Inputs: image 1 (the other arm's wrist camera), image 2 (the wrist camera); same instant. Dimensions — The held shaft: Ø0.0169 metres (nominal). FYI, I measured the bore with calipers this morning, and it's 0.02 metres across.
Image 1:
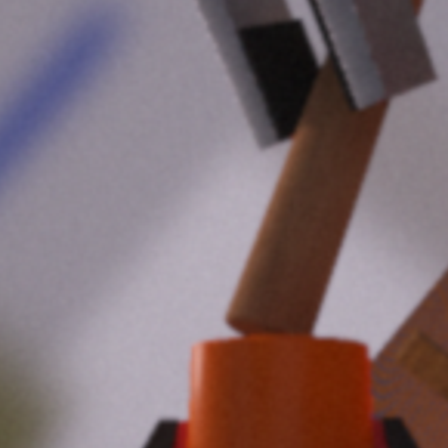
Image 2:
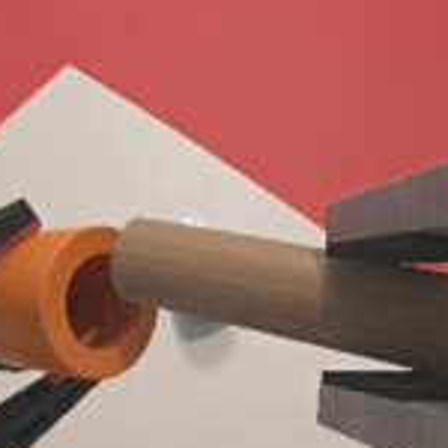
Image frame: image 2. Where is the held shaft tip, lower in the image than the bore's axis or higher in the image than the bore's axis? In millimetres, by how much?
8.9 mm higher
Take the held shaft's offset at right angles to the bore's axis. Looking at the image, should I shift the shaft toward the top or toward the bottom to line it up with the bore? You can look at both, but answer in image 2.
Shift it toward the bottom of the image.
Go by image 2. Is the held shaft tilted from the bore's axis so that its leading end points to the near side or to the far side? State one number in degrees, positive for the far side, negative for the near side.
-16.9
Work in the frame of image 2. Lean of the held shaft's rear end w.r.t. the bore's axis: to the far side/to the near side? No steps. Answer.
Far side
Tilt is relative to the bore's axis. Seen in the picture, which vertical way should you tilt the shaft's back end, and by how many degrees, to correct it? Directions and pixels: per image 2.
Up, 10.7°
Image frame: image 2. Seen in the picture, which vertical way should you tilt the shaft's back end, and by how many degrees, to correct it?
Up, 10.7°
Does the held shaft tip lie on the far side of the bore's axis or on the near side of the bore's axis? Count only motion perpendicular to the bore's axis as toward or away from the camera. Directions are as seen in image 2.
Far side
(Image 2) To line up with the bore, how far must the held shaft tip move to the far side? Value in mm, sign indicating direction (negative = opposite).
-4.6
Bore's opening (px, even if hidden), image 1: [280, 346]
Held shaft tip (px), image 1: [264, 337]
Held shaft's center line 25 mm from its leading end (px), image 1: [306, 220]
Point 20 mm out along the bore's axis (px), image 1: [280, 235]
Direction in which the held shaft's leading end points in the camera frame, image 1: [-0.32, 0.87, -0.38]
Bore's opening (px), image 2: [105, 302]
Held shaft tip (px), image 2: [131, 258]
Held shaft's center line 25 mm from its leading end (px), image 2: [246, 281]
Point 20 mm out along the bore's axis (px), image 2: [177, 305]
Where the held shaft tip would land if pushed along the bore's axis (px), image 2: [122, 258]
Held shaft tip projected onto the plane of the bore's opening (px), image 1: [264, 352]
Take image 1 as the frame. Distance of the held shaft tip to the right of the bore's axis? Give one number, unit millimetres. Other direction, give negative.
-2.9
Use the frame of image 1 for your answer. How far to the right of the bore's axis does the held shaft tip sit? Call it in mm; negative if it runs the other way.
-2.9
